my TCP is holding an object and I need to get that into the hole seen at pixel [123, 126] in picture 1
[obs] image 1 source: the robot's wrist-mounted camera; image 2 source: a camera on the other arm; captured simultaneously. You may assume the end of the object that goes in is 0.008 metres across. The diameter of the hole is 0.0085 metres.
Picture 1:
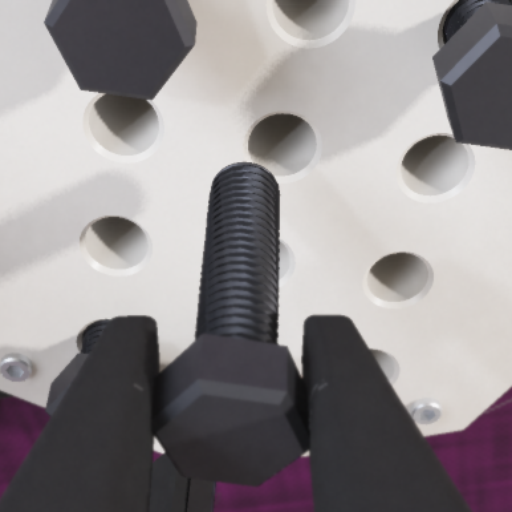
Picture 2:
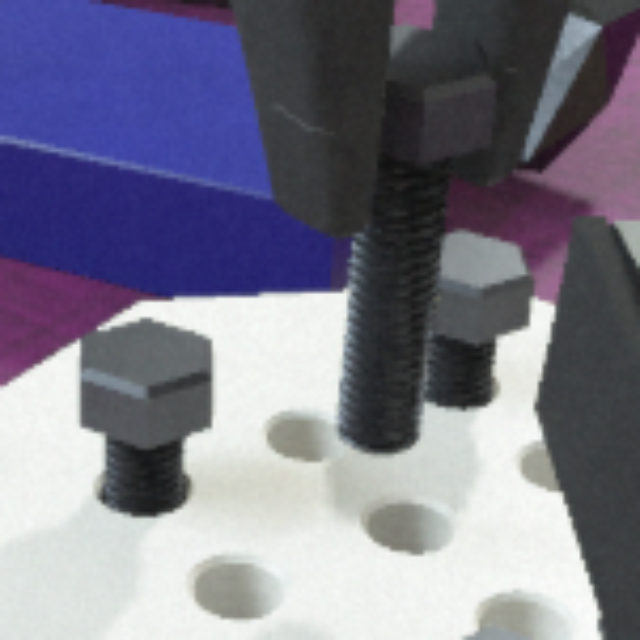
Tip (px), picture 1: [244, 190]
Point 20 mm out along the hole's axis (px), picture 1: [106, 219]
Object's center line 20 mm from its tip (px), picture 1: [238, 308]
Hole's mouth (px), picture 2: [239, 585]
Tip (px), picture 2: [378, 431]
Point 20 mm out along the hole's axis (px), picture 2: [251, 399]
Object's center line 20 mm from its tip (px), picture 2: [398, 240]
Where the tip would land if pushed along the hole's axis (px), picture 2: [366, 534]
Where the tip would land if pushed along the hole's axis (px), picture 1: [244, 138]
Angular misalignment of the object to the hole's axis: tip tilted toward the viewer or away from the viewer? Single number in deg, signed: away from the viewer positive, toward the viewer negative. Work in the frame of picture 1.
-2
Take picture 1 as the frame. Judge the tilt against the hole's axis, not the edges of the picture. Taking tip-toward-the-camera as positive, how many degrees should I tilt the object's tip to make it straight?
-2 degrees
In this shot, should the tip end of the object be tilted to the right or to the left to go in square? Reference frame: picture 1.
It should be tilted to the left.
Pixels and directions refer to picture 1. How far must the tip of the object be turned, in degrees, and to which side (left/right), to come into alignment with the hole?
2 degrees, left
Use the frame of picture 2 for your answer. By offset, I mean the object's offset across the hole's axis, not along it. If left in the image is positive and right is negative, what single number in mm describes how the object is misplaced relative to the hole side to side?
-11.3 mm
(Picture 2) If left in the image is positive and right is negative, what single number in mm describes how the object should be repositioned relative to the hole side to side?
+11.3 mm
